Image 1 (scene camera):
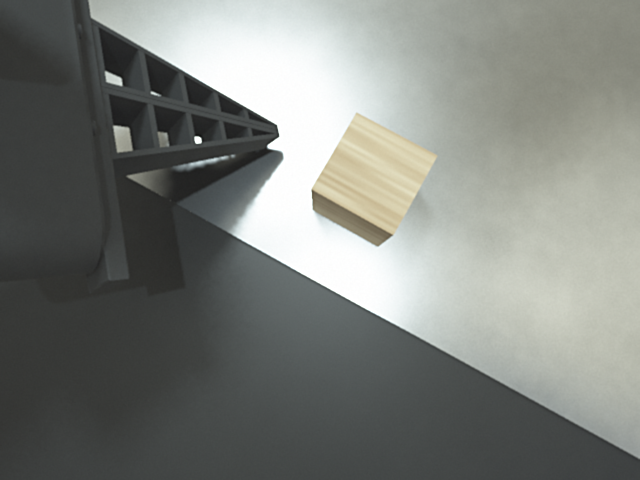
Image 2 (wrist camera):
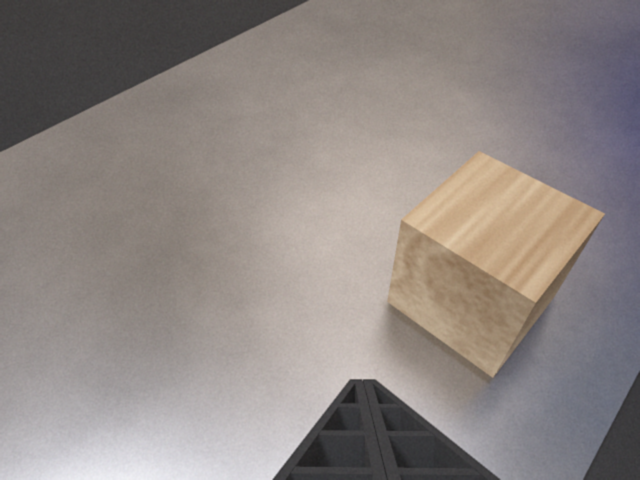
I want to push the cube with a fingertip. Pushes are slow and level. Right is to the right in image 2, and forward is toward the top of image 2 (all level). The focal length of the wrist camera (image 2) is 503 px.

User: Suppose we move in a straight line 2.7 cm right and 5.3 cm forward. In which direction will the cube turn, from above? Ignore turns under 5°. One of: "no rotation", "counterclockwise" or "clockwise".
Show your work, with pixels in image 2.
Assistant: The push goes from (362, 405) to (436, 250).
In image 2, it goes mostly up.
The center of mass is at (485, 261). Projected to the push's height, it's at (478, 281).
The push's line passes left of the center of mass.
Pushing up, left of the center of mass, turns it clockwise.
Answer: clockwise
